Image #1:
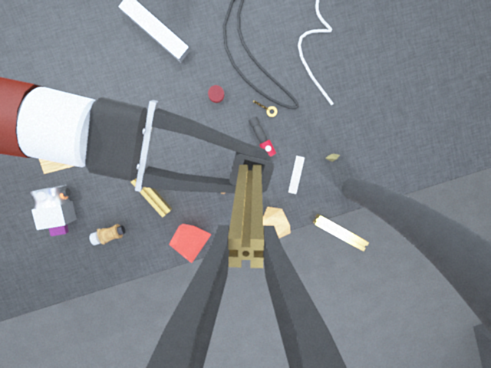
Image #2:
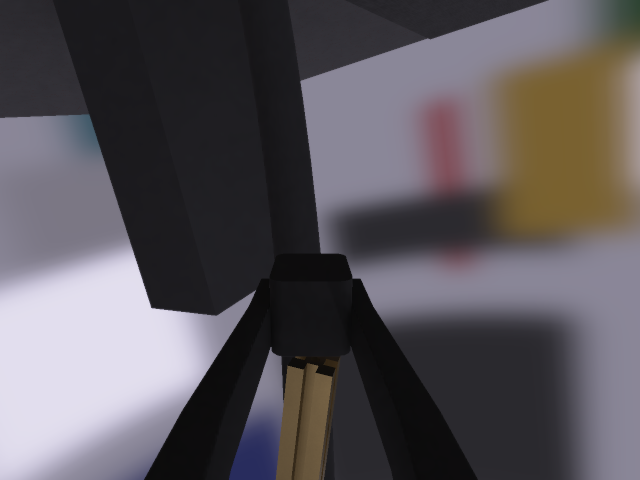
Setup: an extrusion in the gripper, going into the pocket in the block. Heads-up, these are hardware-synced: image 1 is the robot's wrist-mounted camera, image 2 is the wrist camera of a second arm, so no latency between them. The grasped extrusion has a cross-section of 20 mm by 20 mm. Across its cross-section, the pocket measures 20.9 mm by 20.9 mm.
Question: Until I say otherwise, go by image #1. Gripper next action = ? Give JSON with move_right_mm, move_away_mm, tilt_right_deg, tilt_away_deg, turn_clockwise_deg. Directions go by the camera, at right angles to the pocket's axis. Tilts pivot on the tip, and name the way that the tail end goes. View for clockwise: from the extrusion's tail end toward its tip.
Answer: {"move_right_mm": 1.9, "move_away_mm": 0.6, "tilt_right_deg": 2, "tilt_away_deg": -6, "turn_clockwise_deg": 15}
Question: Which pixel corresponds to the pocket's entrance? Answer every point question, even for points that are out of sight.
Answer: [252, 171]
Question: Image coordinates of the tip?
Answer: [250, 175]
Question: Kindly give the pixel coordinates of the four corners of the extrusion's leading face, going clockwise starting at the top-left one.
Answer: [239, 164], [261, 165], [260, 184], [239, 184]
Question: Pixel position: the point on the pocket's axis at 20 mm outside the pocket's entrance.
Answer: [252, 178]
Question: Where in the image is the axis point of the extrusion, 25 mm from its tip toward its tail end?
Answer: [249, 186]
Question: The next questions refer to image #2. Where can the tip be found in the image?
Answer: [315, 359]
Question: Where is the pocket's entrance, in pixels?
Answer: [315, 333]
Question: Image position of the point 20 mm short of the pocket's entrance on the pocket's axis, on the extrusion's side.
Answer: [315, 373]
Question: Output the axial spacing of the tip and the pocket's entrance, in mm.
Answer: 11.7
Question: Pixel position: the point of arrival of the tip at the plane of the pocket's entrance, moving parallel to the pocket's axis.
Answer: [315, 335]
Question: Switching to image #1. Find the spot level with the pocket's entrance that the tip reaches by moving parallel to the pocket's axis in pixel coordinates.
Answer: [250, 171]
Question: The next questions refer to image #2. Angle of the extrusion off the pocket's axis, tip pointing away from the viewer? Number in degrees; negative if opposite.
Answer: 0
